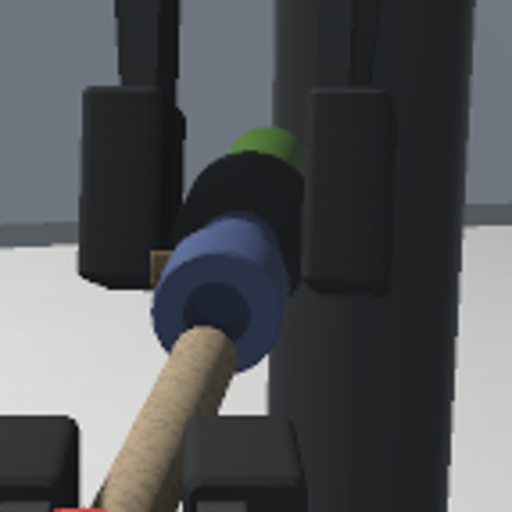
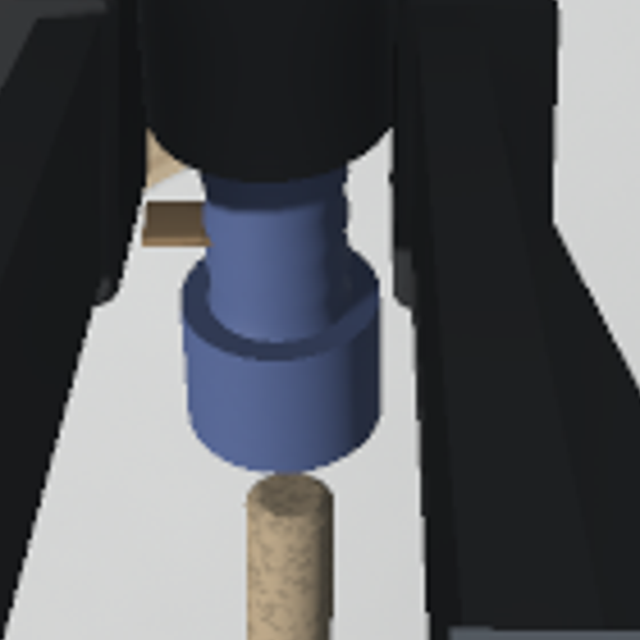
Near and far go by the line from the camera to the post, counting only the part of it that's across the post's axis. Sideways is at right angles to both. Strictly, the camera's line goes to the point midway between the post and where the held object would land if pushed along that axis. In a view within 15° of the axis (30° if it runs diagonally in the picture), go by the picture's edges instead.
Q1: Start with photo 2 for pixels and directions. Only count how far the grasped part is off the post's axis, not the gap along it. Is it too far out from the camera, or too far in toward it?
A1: Too far in toward the camera, 1.1 mm.
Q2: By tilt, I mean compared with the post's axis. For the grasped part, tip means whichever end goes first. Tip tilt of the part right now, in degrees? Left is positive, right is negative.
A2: -2°
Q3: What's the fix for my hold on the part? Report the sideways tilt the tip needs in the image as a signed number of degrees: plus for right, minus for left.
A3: -2°
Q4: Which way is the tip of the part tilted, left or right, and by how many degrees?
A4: Right, 2 degrees
